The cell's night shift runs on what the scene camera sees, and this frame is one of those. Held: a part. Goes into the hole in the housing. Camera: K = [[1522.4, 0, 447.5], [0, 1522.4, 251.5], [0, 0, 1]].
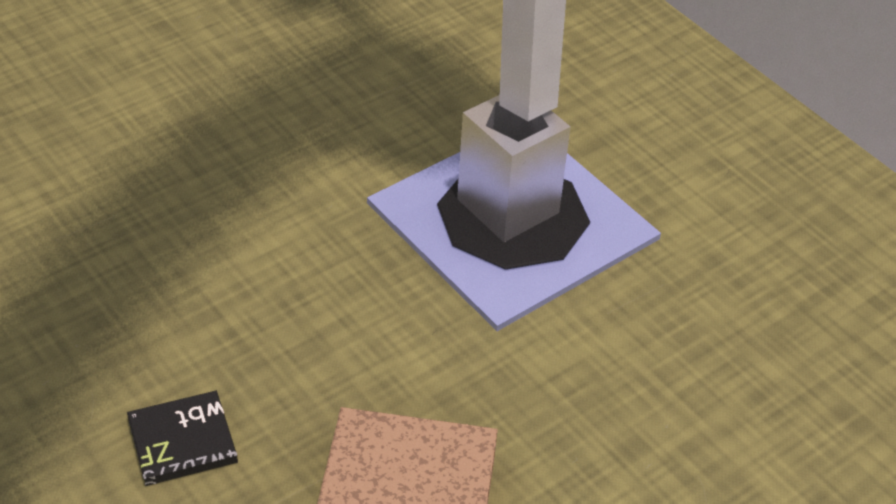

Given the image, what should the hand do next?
Swing the part's top 5 degrees farther from the camera, pivoting on its leading end. Twist it 4 degrees counterclockwise, as seen from its top. Shift the part 4.0 mm left and 9.0 mm closer to the camera. Then slide it straight in.
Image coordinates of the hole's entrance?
[516, 119]
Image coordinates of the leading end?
[528, 99]
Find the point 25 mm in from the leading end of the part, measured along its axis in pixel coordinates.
[531, 55]
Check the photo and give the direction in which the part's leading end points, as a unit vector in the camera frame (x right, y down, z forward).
[0.00, 0.62, 0.78]
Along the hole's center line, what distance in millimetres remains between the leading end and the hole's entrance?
3.7 mm
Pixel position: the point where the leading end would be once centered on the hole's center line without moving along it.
[517, 112]
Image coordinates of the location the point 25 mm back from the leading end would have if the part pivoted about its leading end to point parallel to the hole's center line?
[533, 51]
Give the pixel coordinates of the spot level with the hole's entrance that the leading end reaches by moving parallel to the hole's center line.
[527, 106]
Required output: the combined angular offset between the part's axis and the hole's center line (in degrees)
6
